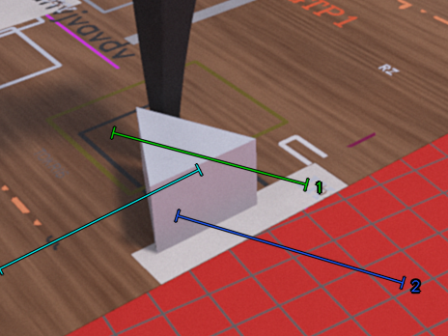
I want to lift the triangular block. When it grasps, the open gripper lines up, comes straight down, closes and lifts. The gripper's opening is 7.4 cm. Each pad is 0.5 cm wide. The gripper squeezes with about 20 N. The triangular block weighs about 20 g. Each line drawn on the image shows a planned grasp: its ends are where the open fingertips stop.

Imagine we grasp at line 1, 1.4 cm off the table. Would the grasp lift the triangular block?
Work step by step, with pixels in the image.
Open fingertips: (113, 132) and (306, 184)
Way in: clear.
The fingers overlap it by 1.3 cm from their tips.
Width at the pads: 4.4 cm
Once gripped, the pads press on it head-on.
Weight: about 20 g
Center of mass: (183, 176), 1.2 cm horizontally from the middle of where it's gripped
The pads can hold that.
Answer: Yes.
